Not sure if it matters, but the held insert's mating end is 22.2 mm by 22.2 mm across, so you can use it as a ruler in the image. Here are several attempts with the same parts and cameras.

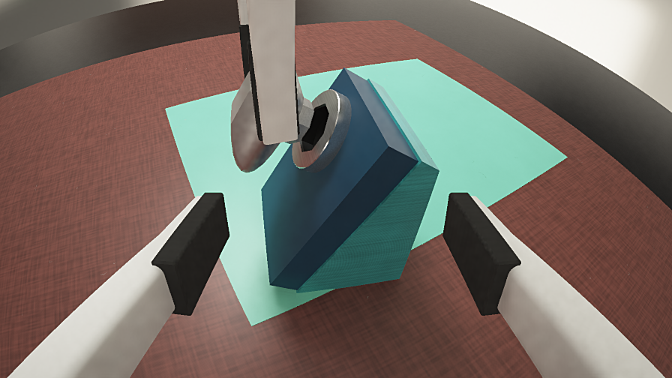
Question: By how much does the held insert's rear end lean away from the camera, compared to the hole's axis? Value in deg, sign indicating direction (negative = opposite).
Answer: -1
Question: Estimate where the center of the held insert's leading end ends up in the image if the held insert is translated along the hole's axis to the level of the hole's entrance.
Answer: (313, 128)
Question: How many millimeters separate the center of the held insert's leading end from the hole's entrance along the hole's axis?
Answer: 7.0 mm

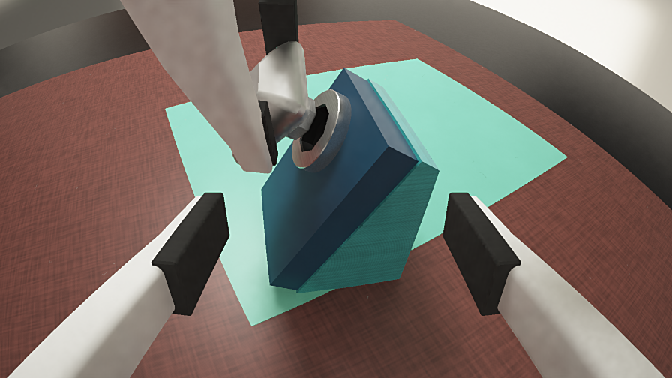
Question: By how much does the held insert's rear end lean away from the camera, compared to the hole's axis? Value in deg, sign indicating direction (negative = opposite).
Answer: -10
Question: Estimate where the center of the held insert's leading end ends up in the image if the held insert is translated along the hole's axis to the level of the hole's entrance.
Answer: (312, 124)
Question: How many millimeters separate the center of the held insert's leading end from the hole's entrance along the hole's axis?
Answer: 6.9 mm

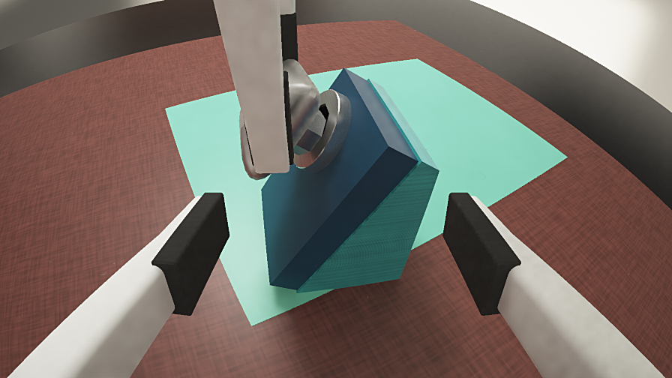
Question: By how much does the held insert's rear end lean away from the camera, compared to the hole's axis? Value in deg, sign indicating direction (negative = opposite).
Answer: -1
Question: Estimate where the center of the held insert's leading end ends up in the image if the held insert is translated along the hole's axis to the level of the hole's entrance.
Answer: (316, 136)
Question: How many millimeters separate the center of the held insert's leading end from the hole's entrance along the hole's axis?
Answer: 2.7 mm

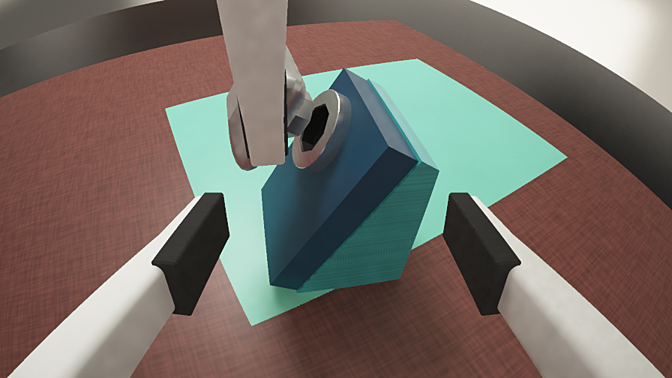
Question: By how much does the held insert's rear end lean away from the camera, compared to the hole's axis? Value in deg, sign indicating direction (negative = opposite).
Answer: -5
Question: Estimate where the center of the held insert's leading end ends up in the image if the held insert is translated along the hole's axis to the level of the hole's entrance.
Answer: (319, 124)
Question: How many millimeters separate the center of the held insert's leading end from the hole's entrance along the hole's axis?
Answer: 11.1 mm

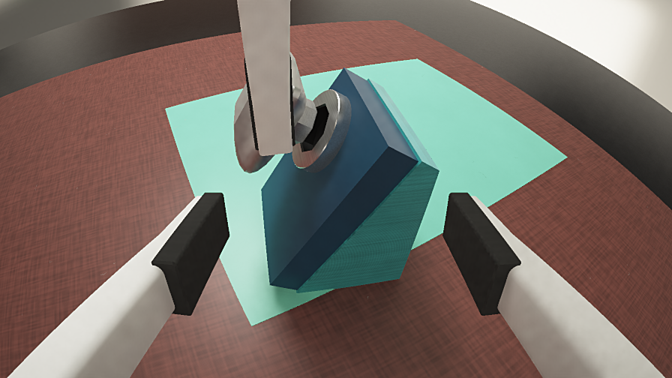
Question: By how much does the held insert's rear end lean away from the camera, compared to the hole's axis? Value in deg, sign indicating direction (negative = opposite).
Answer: 0
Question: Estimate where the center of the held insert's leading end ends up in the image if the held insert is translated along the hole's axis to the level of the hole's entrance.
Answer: (313, 127)
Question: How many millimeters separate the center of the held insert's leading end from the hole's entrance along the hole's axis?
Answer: 5.4 mm

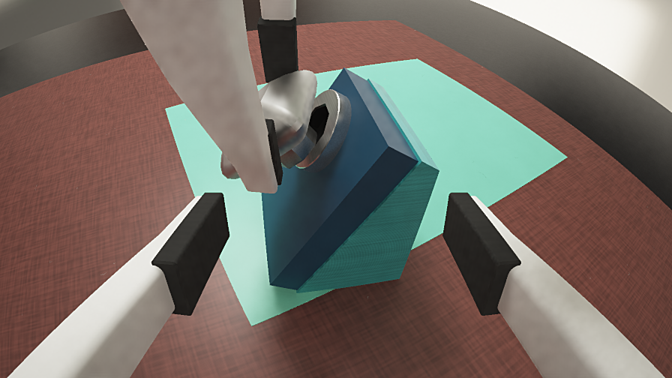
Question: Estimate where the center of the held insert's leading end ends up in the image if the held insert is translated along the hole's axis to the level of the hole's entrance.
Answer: (307, 154)
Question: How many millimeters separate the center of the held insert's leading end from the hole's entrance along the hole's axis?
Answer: 4.4 mm

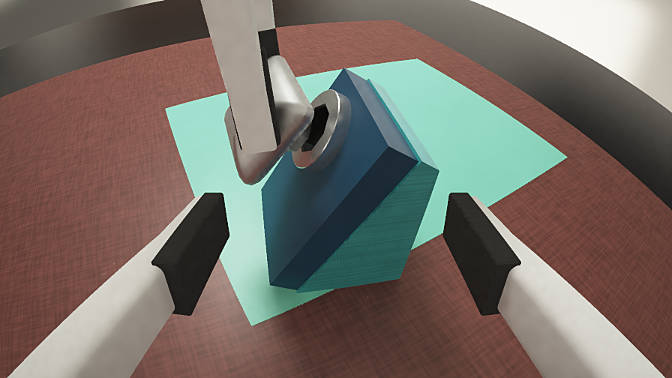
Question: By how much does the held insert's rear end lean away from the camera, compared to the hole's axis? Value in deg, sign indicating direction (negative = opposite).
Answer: -15
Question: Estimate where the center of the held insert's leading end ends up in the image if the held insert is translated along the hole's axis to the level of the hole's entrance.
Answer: (307, 135)
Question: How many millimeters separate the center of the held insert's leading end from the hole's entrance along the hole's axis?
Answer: 6.7 mm
